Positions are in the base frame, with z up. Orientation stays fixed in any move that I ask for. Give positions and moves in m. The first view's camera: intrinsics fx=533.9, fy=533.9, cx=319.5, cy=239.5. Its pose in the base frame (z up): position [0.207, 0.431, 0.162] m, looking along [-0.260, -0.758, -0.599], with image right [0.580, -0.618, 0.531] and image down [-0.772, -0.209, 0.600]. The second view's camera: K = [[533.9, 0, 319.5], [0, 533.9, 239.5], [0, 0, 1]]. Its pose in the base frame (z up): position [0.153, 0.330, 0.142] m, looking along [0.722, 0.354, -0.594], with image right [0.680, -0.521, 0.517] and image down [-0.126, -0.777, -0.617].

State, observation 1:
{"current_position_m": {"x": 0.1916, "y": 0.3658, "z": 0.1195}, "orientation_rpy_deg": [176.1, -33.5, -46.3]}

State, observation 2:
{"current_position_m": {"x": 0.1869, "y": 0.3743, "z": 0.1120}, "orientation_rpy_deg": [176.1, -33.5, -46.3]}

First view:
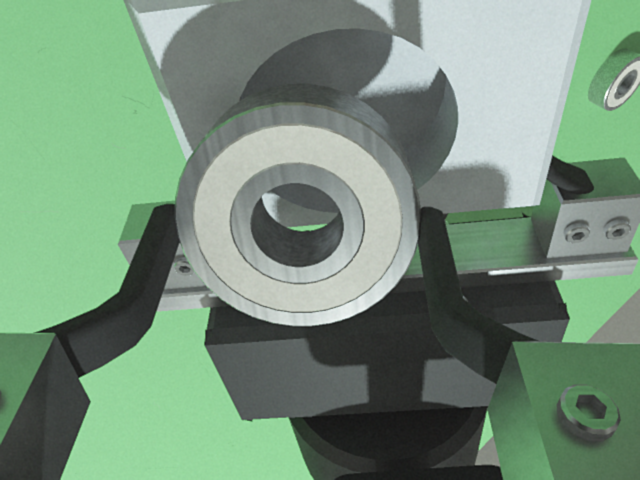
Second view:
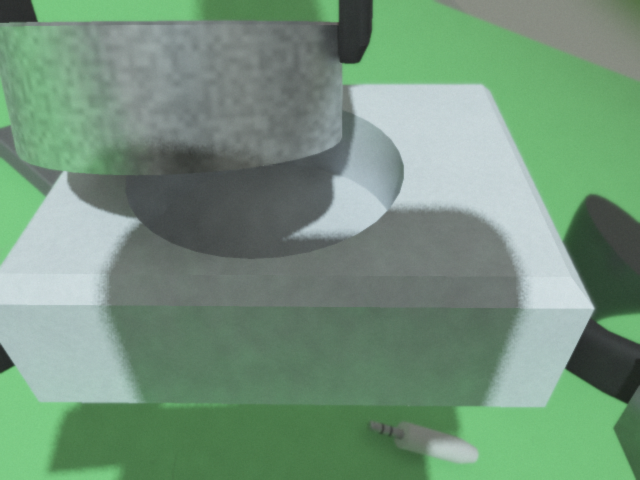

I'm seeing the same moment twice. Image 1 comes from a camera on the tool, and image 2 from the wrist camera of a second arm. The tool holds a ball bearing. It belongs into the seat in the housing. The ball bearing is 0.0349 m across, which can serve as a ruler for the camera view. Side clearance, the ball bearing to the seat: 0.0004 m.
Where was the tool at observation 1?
{"x": 0.1916, "y": 0.3658, "z": 0.1195}
